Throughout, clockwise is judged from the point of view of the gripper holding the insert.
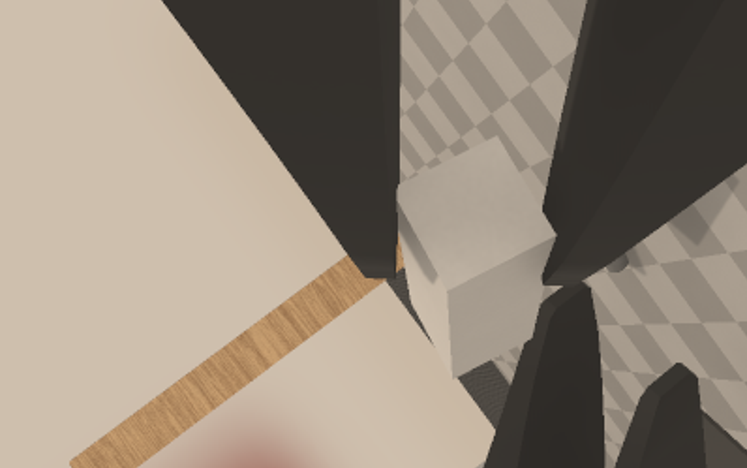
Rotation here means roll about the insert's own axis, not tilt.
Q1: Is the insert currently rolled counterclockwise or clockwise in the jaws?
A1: Counterclockwise
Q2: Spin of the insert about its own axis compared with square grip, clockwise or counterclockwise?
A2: Counterclockwise
